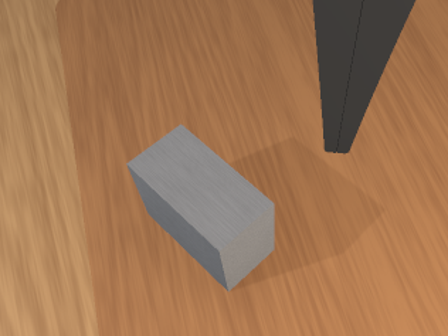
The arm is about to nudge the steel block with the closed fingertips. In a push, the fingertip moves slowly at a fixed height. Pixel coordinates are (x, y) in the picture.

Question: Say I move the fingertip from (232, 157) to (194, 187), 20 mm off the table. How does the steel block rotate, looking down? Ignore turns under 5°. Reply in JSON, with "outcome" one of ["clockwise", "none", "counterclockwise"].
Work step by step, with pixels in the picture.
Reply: In the picture, it goes mostly left.
The center of mass is at (205, 209). Projected to the push's height, it's at (206, 214).
The push's line passes above the center of mass.
Pushing left, above the center of mass, turns it counterclockwise.
Answer: {"outcome": "counterclockwise"}
